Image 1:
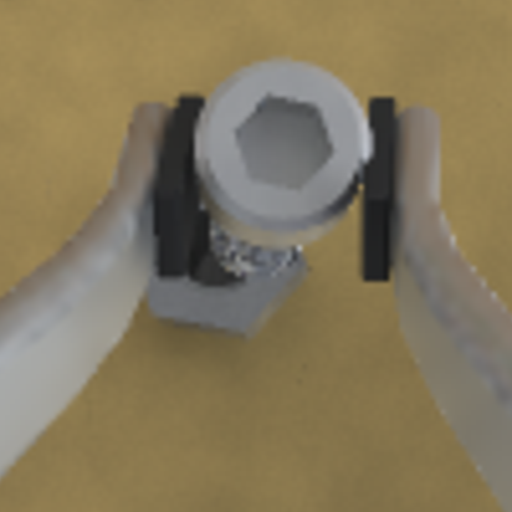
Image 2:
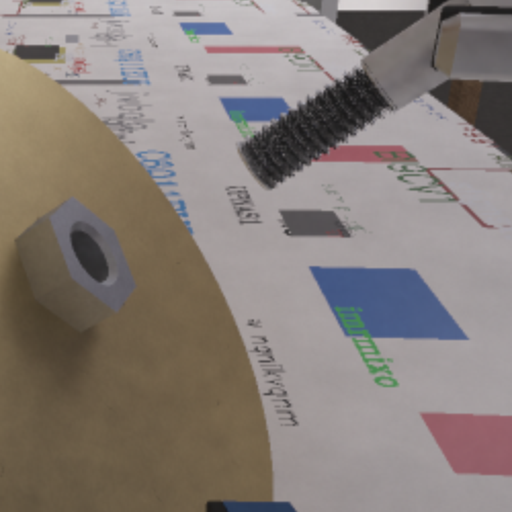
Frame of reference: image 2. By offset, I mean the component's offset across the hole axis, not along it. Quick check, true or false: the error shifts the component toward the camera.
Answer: False
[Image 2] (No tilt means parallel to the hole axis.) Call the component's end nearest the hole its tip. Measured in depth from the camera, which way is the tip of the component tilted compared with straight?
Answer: Toward the camera
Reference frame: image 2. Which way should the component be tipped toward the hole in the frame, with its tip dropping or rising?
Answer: rising
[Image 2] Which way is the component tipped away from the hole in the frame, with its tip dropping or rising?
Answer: dropping
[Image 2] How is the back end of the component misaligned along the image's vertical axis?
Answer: Tilted up
